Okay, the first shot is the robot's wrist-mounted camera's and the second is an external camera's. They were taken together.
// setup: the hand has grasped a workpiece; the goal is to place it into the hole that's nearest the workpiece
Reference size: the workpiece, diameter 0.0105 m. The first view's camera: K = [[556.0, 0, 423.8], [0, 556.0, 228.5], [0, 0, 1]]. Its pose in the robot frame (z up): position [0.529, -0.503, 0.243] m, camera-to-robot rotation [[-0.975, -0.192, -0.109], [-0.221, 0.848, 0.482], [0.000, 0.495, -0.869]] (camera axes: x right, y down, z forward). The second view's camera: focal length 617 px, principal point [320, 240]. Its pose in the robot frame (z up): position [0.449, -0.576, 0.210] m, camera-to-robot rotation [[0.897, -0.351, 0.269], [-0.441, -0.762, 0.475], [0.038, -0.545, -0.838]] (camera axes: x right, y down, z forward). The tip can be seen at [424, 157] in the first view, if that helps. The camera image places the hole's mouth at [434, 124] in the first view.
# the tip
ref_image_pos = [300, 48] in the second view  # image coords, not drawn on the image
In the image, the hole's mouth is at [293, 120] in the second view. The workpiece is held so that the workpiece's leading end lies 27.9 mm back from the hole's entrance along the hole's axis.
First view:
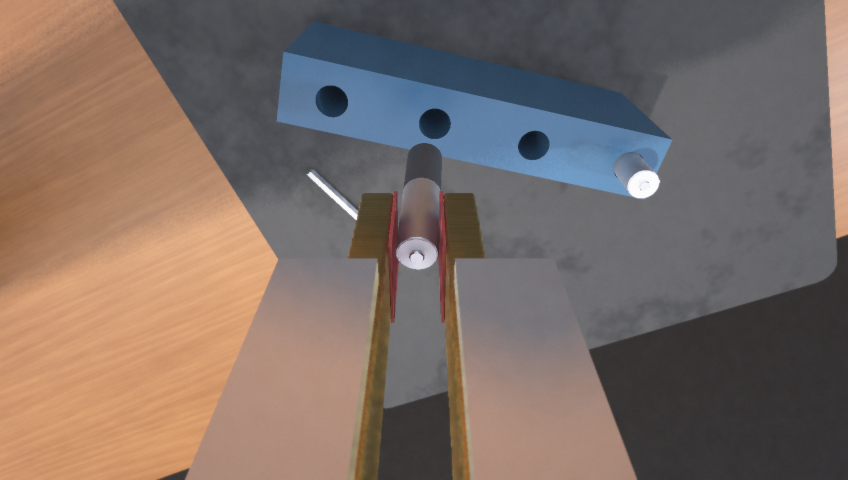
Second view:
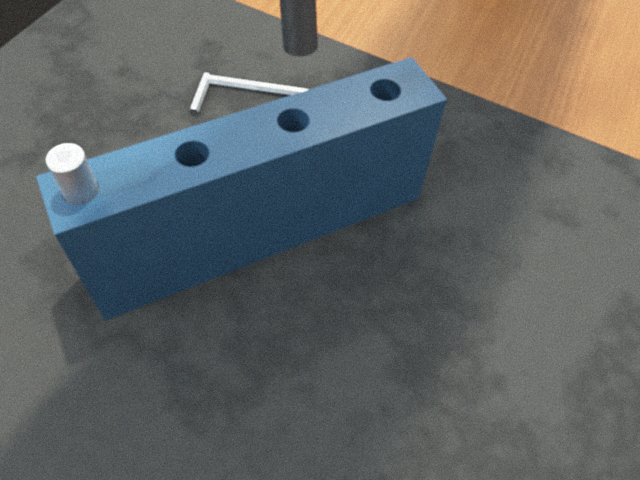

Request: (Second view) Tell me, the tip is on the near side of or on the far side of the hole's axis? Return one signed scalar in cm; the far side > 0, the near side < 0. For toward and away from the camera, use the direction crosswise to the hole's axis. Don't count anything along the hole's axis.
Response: 0.29
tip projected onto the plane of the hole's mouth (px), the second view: [299, 114]
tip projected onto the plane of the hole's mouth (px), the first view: [424, 126]
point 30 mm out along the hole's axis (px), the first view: [436, 157]

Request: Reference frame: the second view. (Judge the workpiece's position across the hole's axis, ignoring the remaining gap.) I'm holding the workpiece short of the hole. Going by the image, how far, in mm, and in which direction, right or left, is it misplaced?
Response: 2.2 mm, right
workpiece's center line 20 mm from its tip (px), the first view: [421, 196]

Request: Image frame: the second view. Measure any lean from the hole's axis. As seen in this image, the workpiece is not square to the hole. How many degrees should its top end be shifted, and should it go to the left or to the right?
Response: 4 degrees, to the right

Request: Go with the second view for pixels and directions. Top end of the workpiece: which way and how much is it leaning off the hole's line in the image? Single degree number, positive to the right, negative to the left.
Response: -4°
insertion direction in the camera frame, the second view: [-0.04, 0.54, 0.84]
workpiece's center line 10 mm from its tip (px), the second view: [298, 16]
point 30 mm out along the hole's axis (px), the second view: [293, 48]

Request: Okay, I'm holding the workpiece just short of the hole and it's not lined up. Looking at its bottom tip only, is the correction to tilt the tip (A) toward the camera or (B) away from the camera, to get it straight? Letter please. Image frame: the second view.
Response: B

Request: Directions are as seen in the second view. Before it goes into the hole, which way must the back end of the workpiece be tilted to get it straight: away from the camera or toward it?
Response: The back end must be tilted 9° toward the camera.

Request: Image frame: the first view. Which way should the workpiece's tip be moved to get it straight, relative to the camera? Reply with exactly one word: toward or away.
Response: away

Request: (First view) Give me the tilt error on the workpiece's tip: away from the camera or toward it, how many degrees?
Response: Toward the camera, 9°

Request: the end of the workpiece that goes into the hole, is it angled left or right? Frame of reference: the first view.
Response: right

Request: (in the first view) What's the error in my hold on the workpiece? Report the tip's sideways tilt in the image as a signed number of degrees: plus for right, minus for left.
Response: 3°
